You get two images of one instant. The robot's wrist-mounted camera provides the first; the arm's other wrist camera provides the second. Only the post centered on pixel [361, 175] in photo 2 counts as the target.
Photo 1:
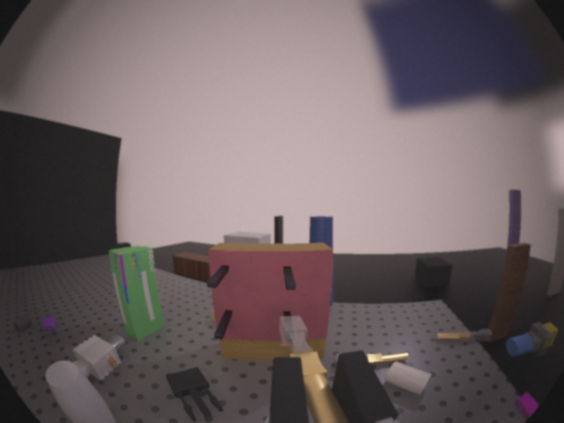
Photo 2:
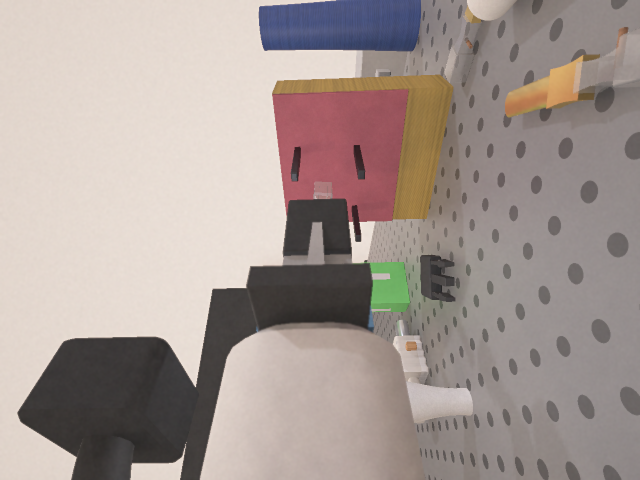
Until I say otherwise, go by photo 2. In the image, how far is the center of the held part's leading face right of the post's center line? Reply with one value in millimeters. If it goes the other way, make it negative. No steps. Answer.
-22.8
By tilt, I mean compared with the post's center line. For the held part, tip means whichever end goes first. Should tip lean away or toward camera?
toward
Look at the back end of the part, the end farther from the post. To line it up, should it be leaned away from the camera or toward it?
Away
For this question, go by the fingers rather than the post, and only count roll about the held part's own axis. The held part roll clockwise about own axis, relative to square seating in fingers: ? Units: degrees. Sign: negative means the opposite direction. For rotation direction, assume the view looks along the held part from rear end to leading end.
4
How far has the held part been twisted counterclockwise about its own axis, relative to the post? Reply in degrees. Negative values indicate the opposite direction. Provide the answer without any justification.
-4
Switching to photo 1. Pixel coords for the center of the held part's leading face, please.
(289, 323)
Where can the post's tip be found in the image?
(290, 339)
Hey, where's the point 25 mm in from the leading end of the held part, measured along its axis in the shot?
(300, 350)
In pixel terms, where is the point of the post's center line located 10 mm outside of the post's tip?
(291, 349)
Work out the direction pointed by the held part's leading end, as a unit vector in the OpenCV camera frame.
[-0.16, 0.02, 0.99]
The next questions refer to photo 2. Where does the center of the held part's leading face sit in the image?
(323, 191)
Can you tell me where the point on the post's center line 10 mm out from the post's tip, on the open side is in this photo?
(363, 184)
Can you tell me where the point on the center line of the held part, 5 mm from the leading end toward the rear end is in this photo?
(322, 194)
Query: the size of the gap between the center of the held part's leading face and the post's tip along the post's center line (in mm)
13.6
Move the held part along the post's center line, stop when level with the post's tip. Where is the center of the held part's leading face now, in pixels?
(322, 179)
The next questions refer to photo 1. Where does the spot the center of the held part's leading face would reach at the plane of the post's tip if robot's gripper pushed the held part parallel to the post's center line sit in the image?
(288, 311)
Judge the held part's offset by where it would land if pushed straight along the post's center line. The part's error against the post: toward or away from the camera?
Toward
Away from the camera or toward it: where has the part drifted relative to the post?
Toward it
